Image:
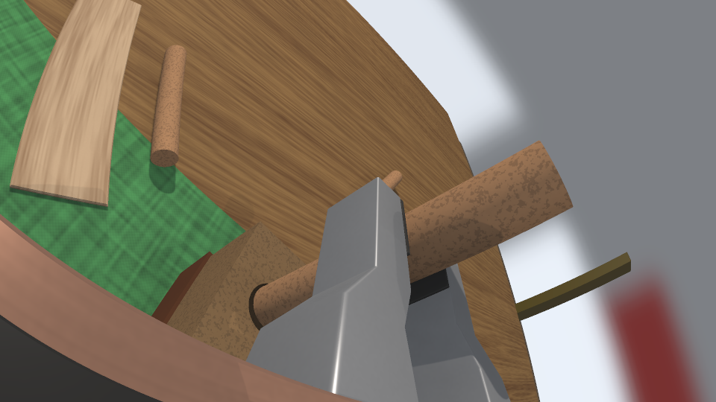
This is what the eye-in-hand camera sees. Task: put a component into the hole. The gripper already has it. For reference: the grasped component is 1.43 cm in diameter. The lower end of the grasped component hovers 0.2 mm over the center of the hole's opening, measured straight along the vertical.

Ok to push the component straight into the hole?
Yes. It's lined up and straight, so slide it straight in.
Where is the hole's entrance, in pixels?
(272, 310)
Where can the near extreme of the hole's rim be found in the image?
(251, 319)
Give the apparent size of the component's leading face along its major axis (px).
48 px
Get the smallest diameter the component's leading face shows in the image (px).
36 px
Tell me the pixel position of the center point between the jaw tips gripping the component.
(396, 232)
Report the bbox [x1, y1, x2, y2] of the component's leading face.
[253, 285, 291, 332]
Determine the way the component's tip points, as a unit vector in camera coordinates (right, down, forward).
[-0.76, 0.45, 0.47]
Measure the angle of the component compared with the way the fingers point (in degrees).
88°
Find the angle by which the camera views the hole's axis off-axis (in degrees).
41°
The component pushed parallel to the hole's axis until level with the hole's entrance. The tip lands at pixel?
(272, 308)
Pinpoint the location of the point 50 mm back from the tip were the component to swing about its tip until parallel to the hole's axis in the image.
(421, 242)
